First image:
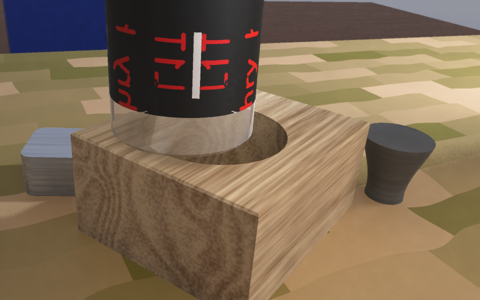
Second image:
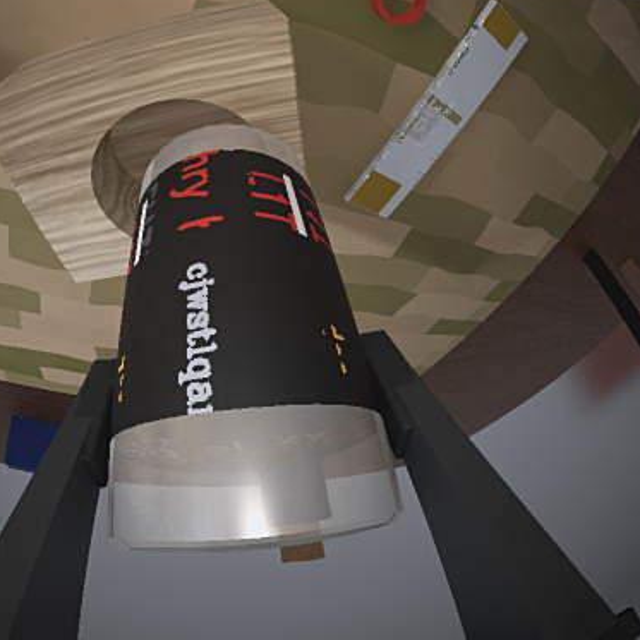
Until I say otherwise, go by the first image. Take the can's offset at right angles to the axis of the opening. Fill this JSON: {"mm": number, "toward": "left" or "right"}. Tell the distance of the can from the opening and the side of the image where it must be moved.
{"mm": 14, "toward": "right"}
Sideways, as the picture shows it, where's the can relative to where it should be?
Too far left
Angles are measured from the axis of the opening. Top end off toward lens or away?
away
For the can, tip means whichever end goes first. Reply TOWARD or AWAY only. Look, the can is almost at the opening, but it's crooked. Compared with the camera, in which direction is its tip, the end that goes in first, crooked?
TOWARD
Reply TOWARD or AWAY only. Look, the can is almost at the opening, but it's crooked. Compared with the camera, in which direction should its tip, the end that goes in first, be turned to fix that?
AWAY
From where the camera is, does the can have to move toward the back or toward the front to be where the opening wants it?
back
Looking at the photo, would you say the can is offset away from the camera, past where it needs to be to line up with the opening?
No
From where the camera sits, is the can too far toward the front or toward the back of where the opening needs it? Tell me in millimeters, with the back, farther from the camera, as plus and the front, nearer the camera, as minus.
-8 mm
